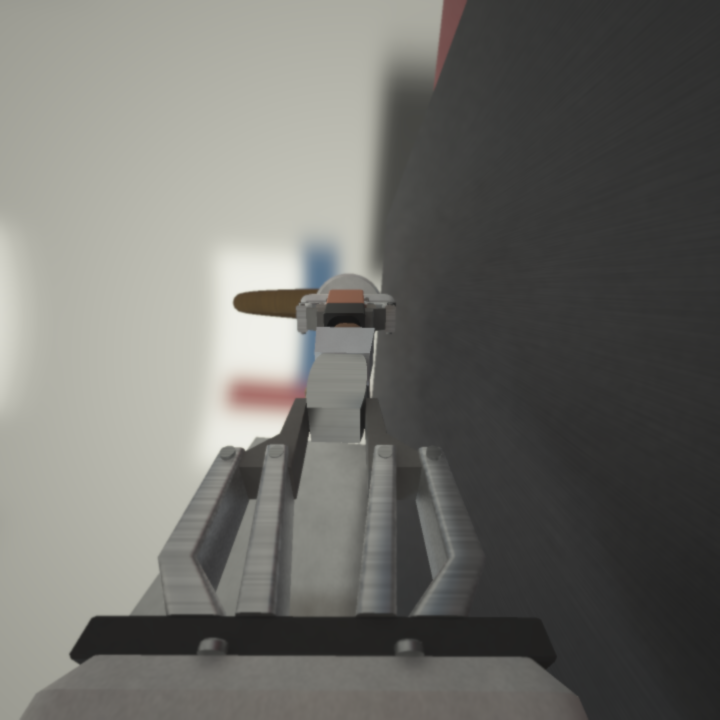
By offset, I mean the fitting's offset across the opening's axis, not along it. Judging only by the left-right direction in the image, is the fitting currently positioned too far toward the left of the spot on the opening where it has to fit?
No

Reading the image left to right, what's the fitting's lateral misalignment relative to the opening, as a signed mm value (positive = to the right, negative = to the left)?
+2 mm

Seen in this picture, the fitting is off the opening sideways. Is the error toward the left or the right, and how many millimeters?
Toward the right, 2 mm

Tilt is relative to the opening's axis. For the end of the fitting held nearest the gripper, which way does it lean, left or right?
left
